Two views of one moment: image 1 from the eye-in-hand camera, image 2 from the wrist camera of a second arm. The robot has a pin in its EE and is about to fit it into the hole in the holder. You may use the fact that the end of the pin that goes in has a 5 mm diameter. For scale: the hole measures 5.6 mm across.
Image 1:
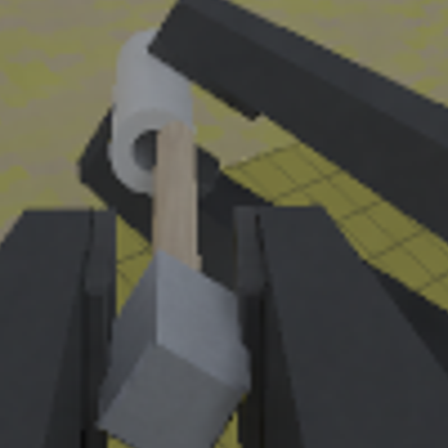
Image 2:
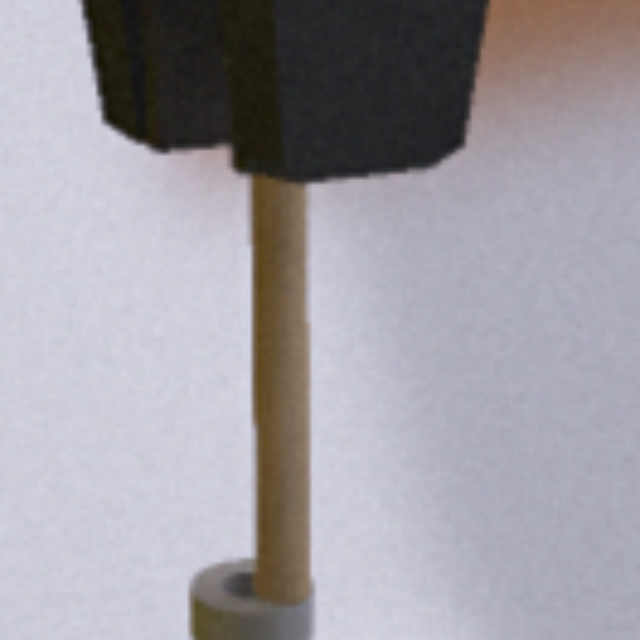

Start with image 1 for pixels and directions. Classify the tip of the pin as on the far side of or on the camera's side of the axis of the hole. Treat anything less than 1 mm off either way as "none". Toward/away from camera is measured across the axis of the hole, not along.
camera's side

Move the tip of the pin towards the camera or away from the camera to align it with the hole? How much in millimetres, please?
away, 1 mm

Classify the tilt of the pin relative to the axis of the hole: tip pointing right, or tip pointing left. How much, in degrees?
right, 1 degree
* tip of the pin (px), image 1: [175, 140]
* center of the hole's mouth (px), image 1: [153, 151]
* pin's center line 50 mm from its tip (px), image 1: [174, 322]
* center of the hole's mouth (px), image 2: [252, 585]
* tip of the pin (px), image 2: [283, 591]
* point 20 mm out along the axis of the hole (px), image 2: [252, 373]
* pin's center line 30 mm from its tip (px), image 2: [279, 266]
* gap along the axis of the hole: 0 mm
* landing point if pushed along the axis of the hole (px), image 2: [283, 593]
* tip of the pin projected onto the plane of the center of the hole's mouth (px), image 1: [175, 139]

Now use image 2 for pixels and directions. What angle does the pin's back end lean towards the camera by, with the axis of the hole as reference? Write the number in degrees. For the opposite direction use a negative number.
-1
